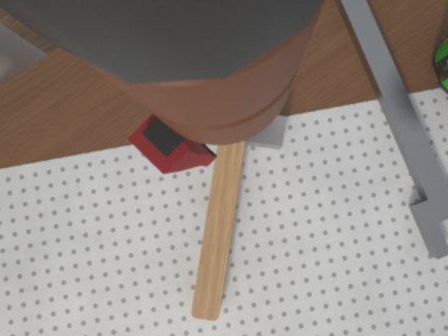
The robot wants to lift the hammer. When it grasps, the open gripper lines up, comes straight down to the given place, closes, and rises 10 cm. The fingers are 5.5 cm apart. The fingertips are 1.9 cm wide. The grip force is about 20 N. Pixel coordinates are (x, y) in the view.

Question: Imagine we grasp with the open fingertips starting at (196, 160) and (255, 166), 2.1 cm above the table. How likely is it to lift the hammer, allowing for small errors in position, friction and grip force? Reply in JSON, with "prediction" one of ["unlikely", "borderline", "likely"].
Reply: {"prediction": "borderline"}
